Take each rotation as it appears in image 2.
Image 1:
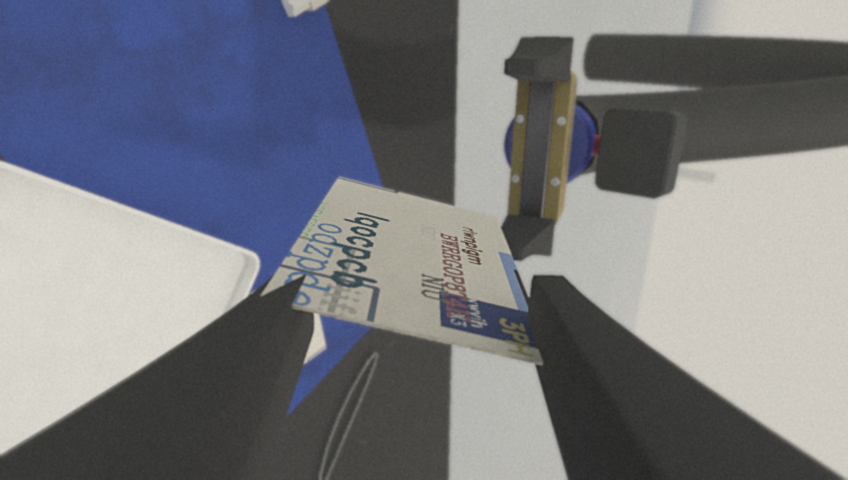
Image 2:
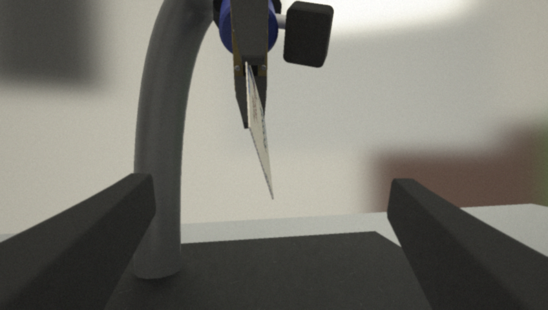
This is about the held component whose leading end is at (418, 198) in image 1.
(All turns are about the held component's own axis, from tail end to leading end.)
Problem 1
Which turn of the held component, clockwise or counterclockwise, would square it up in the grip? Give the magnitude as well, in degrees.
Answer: Clockwise, 14°
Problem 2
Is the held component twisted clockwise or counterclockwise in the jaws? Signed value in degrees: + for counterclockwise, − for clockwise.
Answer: 14
